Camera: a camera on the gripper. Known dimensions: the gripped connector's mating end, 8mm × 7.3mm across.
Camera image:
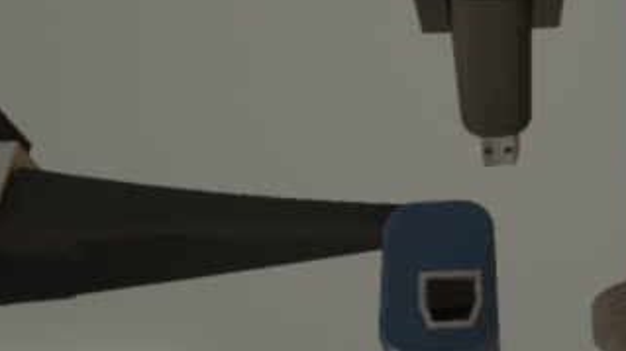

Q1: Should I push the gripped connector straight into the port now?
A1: Not yet. Move the gripped connector 10.8 mm left and 26.7 mm towards the camera. Then guide it straight in.
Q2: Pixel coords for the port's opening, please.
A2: (450, 298)
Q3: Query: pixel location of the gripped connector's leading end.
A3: (498, 149)
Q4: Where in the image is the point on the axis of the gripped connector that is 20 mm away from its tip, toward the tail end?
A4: (494, 87)
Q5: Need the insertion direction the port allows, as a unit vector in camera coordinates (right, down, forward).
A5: [0.04, 0.65, 0.76]
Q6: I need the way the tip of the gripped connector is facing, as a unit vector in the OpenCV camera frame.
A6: [0.04, 0.63, 0.78]
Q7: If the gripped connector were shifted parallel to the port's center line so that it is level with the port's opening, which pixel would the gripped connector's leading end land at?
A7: (498, 157)
